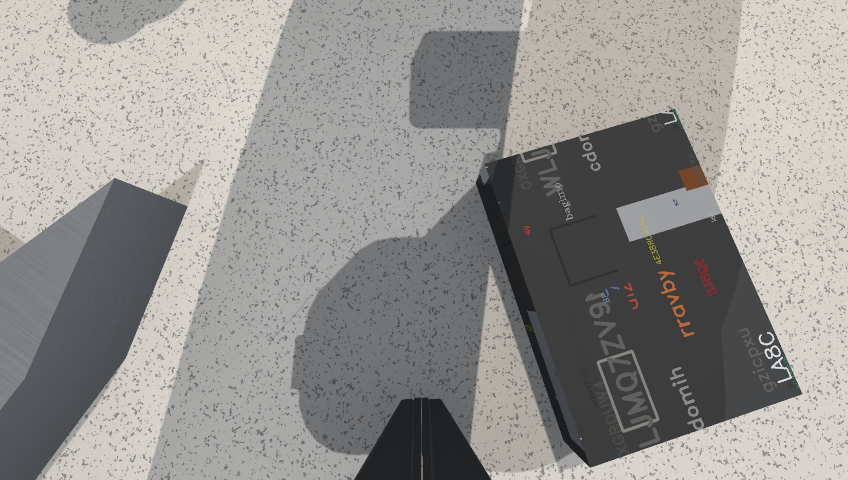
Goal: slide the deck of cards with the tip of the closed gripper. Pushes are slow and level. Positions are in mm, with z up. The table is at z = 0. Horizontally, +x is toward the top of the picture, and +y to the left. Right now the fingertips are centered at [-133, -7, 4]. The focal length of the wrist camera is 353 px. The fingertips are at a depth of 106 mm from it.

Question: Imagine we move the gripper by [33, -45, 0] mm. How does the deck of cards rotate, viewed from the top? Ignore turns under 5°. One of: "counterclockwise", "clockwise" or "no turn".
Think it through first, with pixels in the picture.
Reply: The push goes from [421, 419] to [565, 308].
In the picture, it goes mostly right.
The center of mass is at [619, 275]. Projected to the push's height, it's at [611, 276].
The push's line passes through the center of mass.
Pushing right, through the center of mass, slides it with almost no turn.
Answer: no turn

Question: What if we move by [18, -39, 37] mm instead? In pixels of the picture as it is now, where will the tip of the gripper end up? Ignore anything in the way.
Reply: [611, 388]
